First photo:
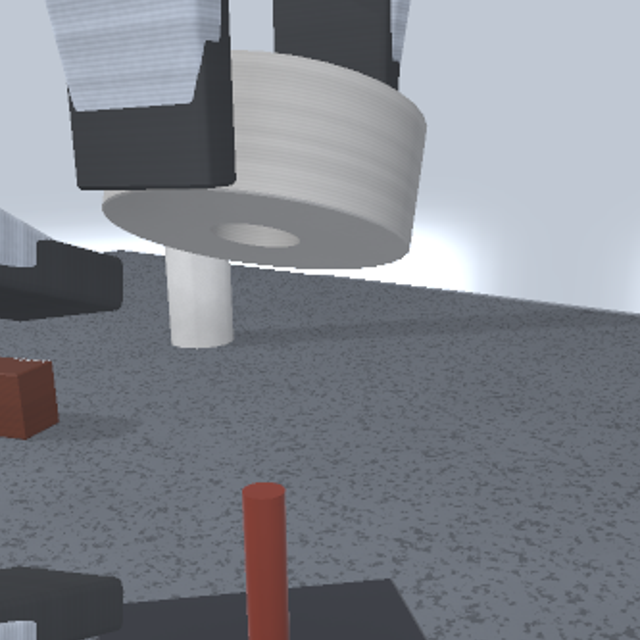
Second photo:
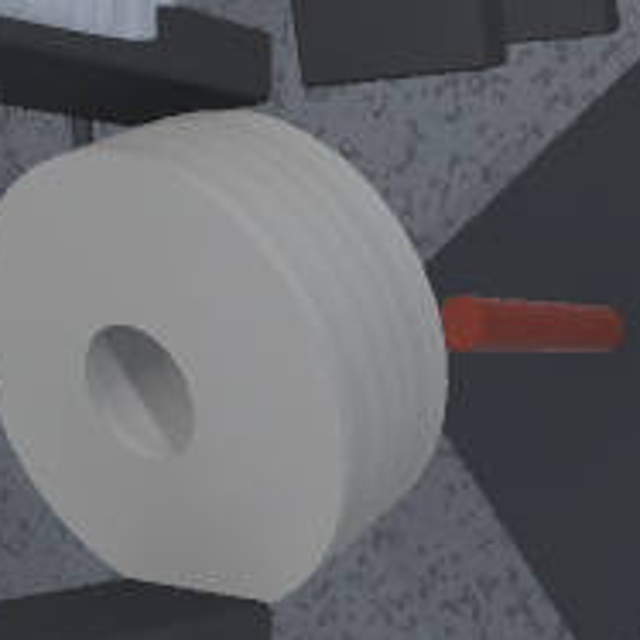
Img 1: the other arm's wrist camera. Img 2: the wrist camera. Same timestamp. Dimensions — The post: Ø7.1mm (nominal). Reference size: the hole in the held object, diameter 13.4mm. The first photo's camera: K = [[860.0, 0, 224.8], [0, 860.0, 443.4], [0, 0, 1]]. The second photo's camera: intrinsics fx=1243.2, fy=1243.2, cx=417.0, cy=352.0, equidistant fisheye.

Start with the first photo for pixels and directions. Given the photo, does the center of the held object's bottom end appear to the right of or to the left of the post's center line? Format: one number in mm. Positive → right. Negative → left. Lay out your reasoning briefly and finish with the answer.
Leading end at (254, 235), post at (263, 490)
Gap along the axis ≈ 40.1 mm
Pushed straight on, it lands at (263, 486)
Its miss has a component of 0.5 px right
Scale that way ≈ 6.17 px/mm
Offset = 0.5 / 6.17 = 0.1 mm
=> 0.1
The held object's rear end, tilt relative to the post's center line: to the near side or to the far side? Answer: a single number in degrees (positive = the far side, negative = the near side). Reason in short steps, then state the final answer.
If it were straight, the held object would be seen about 84° from end-on
It's seen about 102° from end-on
Its rear end leans 102 - 84 = 18° to the far side, so its leading end points to the near side
=> 18
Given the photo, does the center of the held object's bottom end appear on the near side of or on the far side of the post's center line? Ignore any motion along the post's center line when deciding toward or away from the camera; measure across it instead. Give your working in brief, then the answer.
The first photo: leading end at (254, 235), post at (263, 490)
The second photo: leading end at (252, 328), post at (459, 323)
Let g be the gap along the axis, d the offset away from the first photo's camera, and s the offset to the right in the first photo
s ≈ 0.1 mm
In the first photo it looks 37.4 mm out along the axis: 0.92 g + 0.39 d = 37.4
In the second photo it looks 1.3 mm across the axis (down is positive): 0.84 d + 0.54 s = 1.3
Solving: g = 40.0 mm, d = 1.5 mm
=> far side
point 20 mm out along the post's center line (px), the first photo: (259, 370)
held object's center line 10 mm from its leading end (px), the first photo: (264, 167)
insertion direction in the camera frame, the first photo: [0.05, 0.94, 0.34]
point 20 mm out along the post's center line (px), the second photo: (365, 319)
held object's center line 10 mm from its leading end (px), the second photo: (188, 365)
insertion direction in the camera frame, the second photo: [0.56, 0.00, 0.83]
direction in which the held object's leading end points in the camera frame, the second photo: [0.51, -0.36, 0.78]
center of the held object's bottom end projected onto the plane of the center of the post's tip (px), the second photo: (463, 333)
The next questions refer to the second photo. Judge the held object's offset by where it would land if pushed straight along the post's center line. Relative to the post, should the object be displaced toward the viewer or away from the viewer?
Away from the viewer
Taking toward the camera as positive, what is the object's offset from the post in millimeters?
0.7 mm
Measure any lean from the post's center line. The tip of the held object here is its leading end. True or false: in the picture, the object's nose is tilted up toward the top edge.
True
